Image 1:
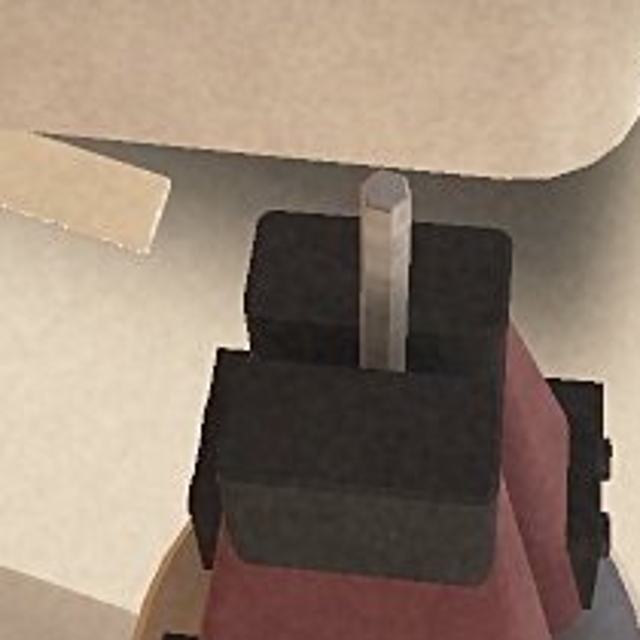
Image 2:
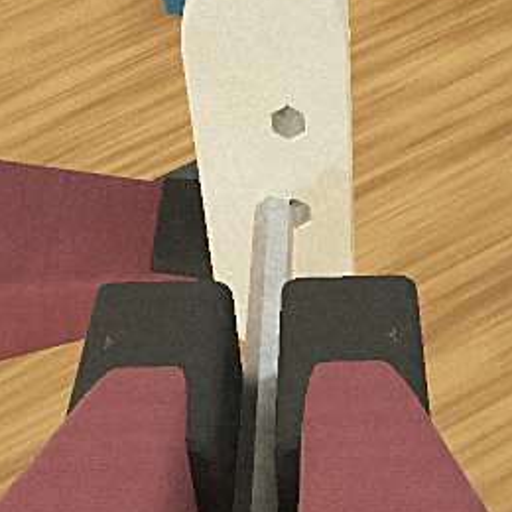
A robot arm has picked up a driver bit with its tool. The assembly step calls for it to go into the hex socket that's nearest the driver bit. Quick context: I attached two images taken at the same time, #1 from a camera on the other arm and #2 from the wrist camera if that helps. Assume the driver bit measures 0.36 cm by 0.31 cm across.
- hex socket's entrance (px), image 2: (288, 124)
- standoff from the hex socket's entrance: 15.6 mm
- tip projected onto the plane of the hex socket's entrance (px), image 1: (389, 46)
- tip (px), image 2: (274, 210)
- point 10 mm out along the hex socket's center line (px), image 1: (378, 129)
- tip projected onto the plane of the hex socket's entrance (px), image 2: (279, 118)
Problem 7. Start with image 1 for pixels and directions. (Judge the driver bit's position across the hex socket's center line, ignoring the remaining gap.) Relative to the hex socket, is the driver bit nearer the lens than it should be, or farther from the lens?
Nearer
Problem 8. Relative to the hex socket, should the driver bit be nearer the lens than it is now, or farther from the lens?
Farther
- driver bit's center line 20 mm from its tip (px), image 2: (266, 363)
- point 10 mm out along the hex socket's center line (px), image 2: (286, 180)
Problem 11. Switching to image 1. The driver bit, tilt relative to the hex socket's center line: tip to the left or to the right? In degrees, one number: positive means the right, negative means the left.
0
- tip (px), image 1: (386, 189)
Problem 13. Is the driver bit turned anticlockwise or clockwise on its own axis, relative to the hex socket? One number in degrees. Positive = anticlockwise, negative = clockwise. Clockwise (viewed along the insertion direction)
+11
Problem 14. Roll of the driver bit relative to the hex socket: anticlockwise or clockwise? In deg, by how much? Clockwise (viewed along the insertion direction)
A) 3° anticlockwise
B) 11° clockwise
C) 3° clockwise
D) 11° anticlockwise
D
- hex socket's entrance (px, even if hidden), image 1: (380, 33)
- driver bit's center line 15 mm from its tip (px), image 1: (383, 303)
